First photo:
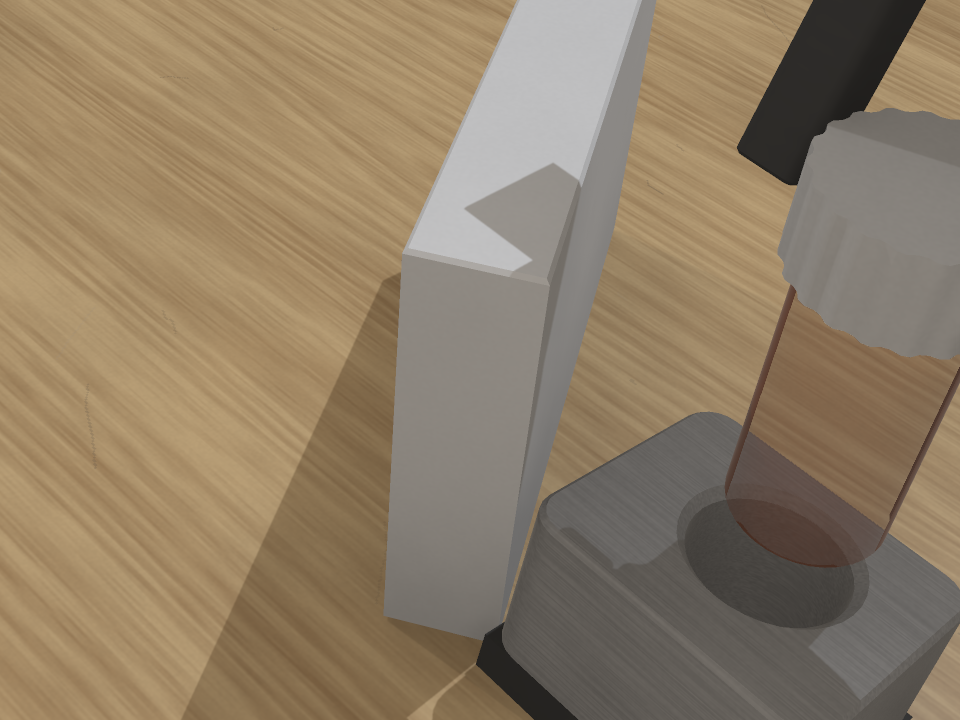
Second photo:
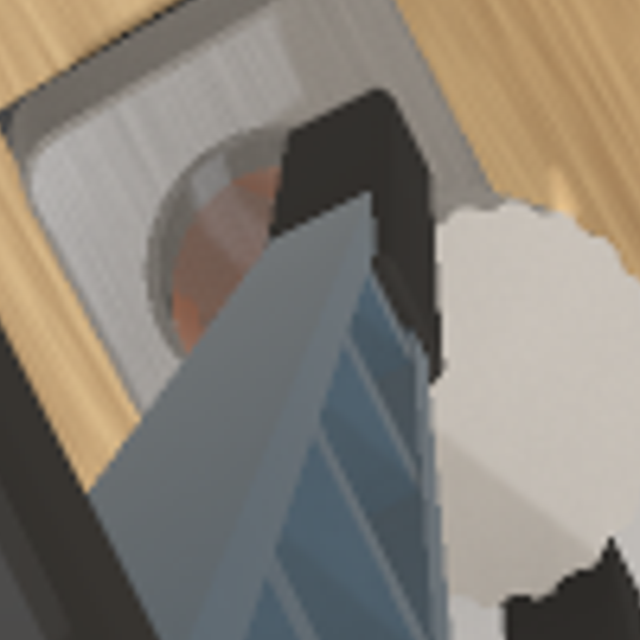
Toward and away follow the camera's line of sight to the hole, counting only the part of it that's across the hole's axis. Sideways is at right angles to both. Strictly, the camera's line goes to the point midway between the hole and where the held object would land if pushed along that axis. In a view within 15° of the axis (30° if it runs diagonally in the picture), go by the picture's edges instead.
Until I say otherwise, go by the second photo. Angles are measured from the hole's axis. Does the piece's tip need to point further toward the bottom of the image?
No
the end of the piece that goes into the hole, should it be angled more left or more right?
right
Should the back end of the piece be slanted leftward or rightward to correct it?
It should be slanted leftward.
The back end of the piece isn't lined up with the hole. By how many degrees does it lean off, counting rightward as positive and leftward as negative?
+6.9°
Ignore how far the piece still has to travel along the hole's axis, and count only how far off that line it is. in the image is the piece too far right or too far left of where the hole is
too far left
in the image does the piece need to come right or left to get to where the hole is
right
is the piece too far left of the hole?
yes
